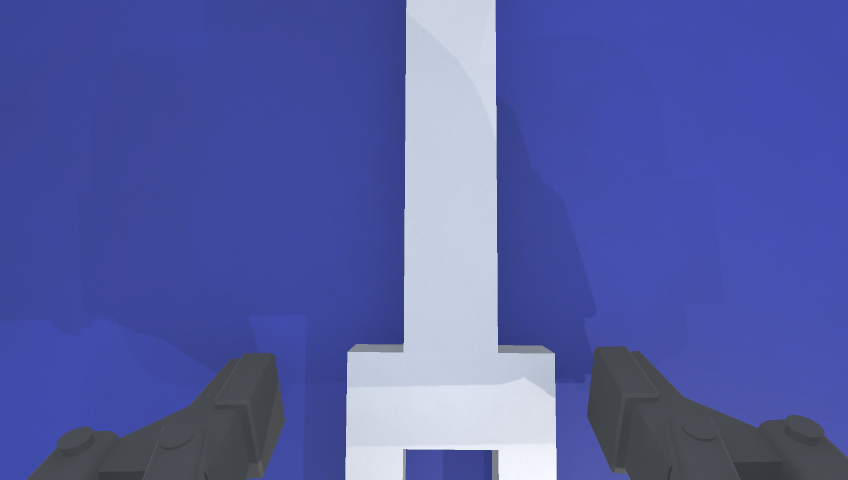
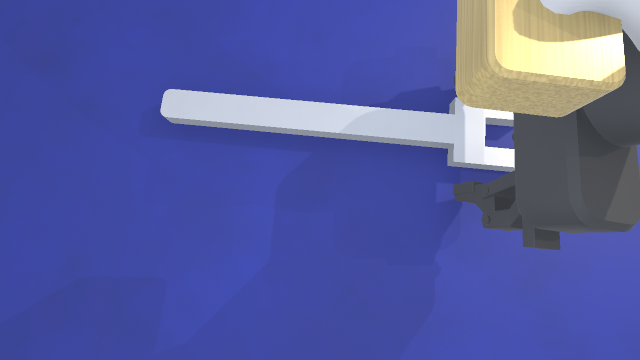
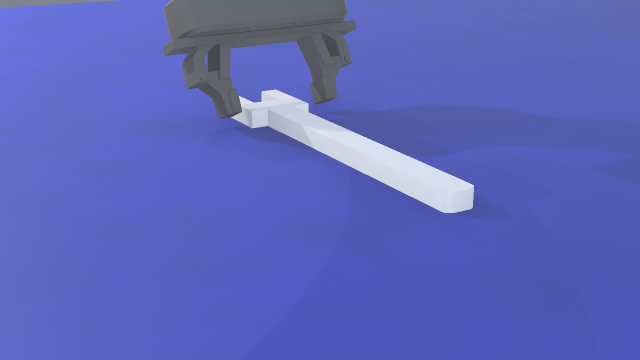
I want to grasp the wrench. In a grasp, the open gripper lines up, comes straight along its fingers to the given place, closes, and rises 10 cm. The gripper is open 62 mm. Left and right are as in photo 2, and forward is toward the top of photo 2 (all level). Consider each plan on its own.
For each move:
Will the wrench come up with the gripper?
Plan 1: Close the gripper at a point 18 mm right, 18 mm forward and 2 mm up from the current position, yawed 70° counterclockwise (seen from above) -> No.
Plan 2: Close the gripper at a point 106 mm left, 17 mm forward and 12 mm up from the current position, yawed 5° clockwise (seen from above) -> No.
